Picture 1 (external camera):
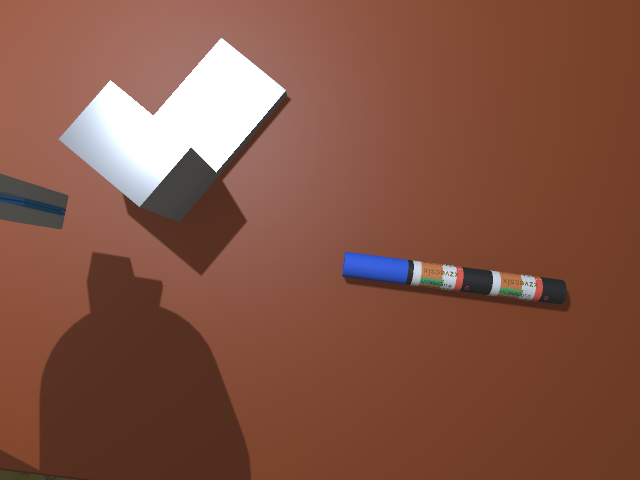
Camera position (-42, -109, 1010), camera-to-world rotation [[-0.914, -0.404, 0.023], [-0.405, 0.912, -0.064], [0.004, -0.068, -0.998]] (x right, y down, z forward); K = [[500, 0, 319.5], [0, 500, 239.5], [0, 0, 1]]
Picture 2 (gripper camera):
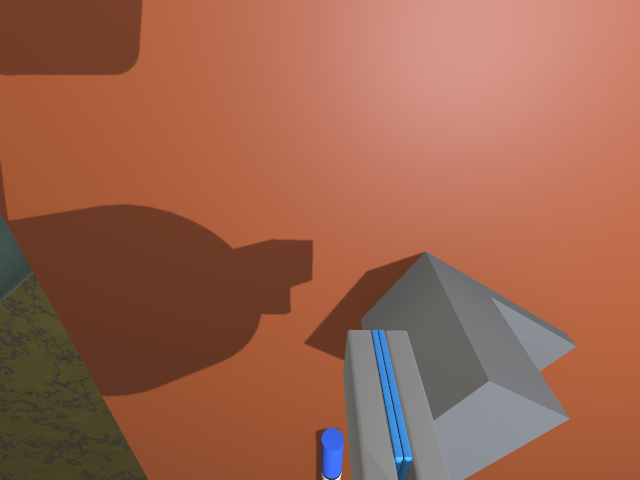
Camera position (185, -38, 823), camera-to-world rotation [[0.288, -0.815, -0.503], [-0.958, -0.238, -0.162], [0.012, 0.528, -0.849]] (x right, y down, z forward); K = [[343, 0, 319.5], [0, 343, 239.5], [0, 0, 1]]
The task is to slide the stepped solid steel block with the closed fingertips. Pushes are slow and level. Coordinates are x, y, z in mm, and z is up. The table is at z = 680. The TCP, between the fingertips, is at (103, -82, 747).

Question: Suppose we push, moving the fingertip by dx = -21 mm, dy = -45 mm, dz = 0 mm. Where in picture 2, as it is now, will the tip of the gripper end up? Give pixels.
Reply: (462, 411)

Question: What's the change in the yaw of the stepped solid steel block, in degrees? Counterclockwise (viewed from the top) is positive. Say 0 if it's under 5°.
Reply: 0
